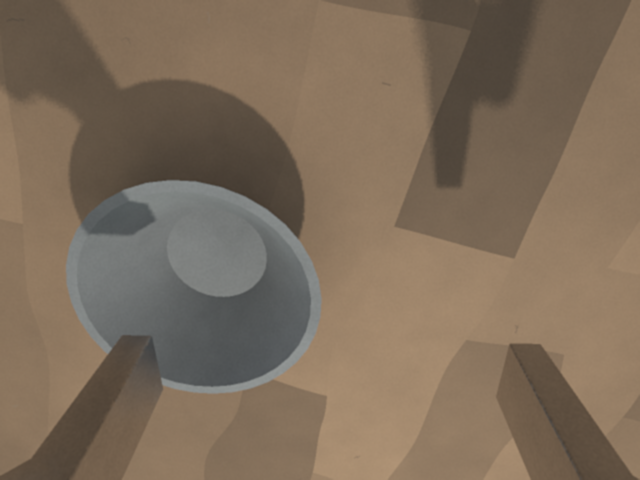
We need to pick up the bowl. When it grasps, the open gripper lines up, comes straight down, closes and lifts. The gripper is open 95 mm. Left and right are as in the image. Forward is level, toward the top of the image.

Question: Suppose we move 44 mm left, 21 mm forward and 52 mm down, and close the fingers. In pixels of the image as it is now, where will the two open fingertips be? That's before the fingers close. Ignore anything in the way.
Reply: (78, 218) and (340, 222)

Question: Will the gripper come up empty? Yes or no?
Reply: No

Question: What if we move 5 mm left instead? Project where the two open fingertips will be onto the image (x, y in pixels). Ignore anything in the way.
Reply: (139, 363) and (483, 371)

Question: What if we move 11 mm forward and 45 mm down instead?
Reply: (198, 252) and (465, 256)
